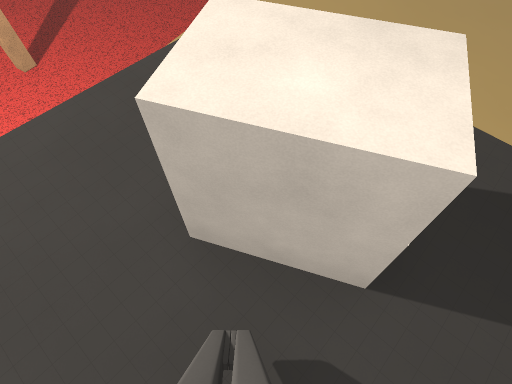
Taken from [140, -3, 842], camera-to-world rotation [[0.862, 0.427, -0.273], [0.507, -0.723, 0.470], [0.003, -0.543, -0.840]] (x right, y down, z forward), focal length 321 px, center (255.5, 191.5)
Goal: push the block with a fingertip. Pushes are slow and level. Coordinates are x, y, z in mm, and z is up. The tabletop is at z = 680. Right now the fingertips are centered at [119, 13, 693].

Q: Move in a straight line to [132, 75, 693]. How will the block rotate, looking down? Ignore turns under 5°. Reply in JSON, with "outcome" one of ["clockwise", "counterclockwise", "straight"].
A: {"outcome": "counterclockwise"}
